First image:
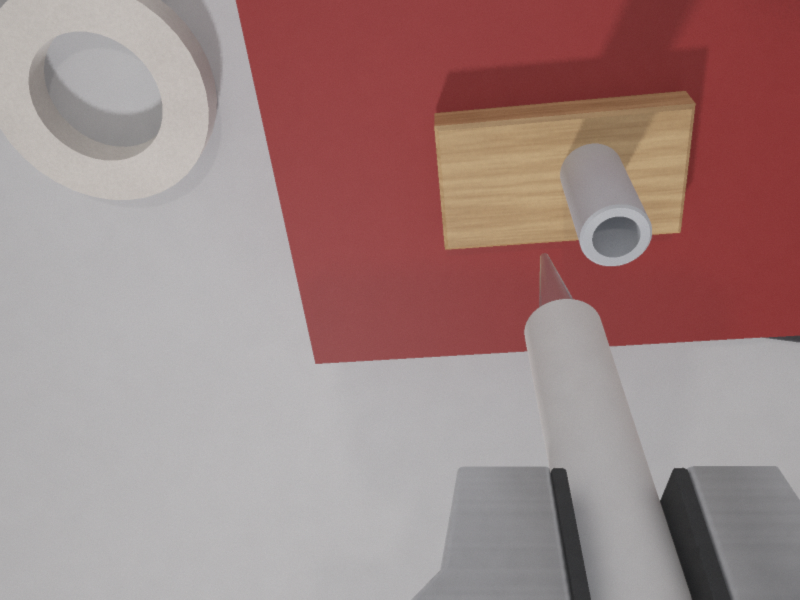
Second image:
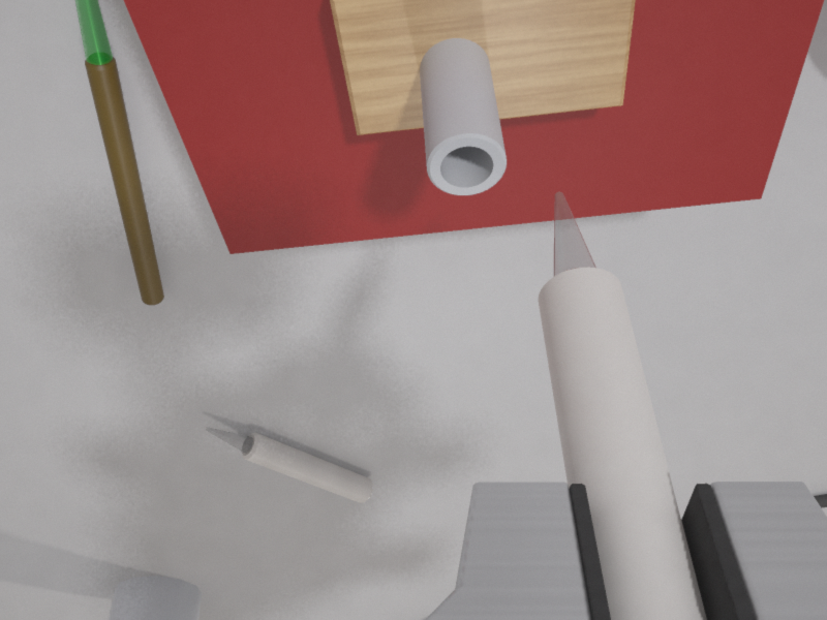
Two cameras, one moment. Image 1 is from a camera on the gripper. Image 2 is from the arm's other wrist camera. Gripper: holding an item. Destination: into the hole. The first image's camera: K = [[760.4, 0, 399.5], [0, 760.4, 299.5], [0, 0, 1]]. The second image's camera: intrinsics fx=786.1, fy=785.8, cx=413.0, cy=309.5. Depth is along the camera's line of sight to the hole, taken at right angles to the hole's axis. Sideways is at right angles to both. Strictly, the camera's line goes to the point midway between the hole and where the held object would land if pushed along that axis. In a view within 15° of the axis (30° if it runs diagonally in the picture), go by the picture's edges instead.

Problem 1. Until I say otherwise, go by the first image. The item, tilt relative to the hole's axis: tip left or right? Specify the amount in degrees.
1 degree left
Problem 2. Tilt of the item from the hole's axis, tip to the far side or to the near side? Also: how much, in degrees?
1 degree to the near side
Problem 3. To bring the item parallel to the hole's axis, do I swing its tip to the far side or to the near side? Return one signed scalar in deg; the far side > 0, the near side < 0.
+1
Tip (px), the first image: (544, 256)
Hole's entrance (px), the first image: (616, 237)
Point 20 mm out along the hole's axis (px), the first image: (645, 313)
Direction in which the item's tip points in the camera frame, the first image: [0.02, -0.58, 0.81]
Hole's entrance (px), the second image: (466, 167)
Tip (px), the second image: (558, 195)
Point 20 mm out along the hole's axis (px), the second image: (480, 276)
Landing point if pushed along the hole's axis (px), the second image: (552, 165)
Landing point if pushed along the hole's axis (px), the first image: (539, 235)
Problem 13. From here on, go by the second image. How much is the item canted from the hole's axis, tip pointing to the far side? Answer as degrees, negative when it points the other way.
+1
